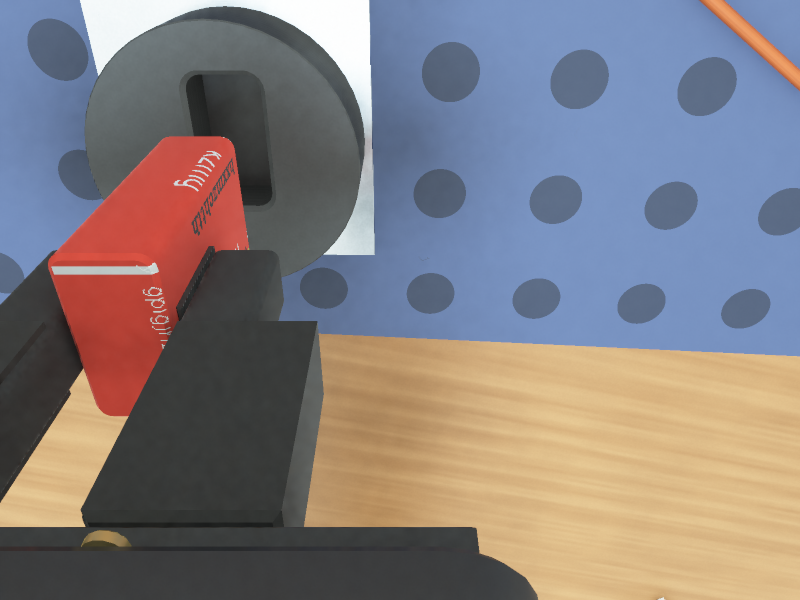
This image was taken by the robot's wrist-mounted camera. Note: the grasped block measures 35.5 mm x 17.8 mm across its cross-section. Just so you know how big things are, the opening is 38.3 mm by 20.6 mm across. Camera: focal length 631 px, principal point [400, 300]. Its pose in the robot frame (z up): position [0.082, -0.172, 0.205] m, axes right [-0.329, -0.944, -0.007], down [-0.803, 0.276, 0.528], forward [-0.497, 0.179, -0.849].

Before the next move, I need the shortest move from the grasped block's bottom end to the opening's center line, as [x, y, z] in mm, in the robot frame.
[5.8, -1.6, 0.0]
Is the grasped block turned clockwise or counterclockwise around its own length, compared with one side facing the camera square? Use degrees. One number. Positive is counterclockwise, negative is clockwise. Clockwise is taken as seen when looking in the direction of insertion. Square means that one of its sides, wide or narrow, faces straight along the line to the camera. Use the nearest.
36
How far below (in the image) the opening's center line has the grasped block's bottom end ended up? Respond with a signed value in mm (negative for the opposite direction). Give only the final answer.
6
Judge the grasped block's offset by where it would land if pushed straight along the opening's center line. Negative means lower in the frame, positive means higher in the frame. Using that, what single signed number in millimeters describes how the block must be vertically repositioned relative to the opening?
+6 mm
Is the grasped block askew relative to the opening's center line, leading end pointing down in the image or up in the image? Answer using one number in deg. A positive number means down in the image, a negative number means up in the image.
-1
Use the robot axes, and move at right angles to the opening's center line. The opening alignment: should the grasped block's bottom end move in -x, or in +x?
+x
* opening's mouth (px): [229, 145]
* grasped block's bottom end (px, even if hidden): [208, 204]
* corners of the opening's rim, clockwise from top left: [181, 75], [257, 75], [273, 207], [204, 207]
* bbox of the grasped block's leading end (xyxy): [162, 139, 248, 262]
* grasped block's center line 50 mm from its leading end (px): [139, 317]
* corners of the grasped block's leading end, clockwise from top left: [162, 139], [230, 139], [248, 262], [188, 262]
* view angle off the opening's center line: 23°
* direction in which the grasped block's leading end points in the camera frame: [0.00, -0.55, 0.84]
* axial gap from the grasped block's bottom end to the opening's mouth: 28 mm
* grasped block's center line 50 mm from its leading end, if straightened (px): [136, 312]
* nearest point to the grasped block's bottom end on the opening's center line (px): [202, 182]
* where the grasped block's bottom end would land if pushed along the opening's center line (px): [234, 165]
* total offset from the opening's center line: 6 mm
